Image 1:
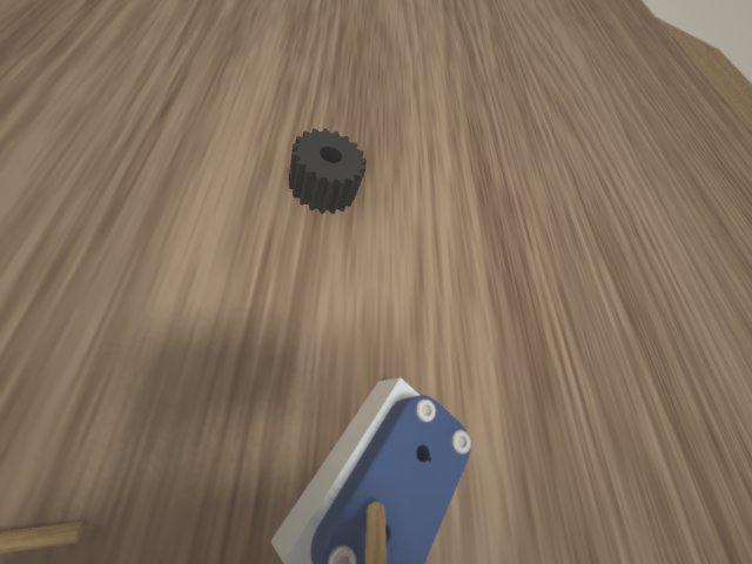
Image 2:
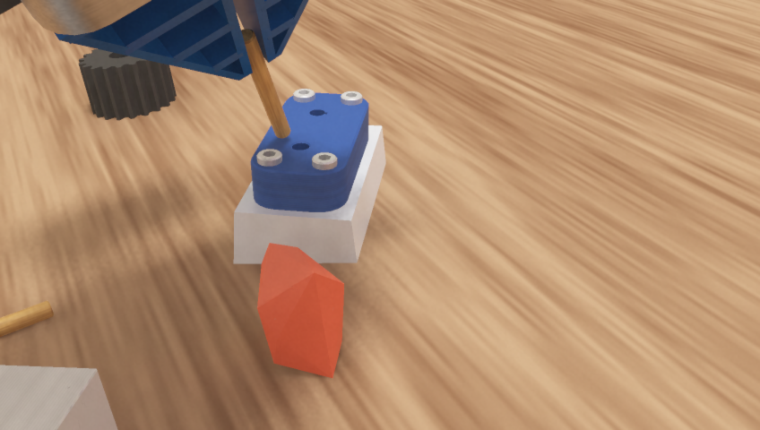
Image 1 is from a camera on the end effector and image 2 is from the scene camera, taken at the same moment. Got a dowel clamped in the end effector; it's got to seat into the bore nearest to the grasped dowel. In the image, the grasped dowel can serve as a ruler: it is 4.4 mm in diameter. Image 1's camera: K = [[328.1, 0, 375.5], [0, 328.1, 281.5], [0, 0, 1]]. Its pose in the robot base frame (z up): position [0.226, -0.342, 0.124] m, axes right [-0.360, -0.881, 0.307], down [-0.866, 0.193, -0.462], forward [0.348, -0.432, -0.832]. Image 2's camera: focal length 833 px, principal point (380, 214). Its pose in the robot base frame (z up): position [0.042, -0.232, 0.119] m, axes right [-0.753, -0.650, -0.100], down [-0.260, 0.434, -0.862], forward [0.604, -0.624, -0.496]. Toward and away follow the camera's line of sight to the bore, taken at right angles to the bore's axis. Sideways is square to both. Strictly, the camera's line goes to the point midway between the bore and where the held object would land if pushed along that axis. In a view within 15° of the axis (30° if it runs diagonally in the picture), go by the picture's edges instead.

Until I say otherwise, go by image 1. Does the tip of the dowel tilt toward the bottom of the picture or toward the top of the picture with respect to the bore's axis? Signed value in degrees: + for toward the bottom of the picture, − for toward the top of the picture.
-33
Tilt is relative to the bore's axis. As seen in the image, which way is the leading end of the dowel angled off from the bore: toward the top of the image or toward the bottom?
top
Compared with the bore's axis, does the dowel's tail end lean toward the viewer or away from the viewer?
toward
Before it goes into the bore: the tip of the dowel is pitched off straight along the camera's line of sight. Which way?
Away from the lens
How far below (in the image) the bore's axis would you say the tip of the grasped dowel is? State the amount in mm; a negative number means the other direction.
-4.0
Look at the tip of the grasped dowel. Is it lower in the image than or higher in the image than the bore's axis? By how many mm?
4.0 mm higher
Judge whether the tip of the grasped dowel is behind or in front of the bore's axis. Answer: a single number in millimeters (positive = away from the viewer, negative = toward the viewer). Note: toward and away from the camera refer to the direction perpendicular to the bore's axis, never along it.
-4.9
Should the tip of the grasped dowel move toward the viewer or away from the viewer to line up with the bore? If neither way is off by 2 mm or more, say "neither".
away
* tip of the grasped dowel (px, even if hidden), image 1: (376, 509)
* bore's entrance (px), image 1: (382, 534)
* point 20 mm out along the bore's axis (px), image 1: (422, 558)
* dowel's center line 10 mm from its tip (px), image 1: (376, 541)
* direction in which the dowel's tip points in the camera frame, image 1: [0.00, 0.00, 1.00]
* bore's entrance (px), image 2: (300, 145)
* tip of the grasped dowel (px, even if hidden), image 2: (282, 132)
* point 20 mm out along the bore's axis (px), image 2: (297, 75)
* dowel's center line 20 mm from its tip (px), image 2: (266, 90)
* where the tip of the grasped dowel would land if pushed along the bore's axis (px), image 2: (283, 139)
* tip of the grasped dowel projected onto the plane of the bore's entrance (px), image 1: (372, 508)
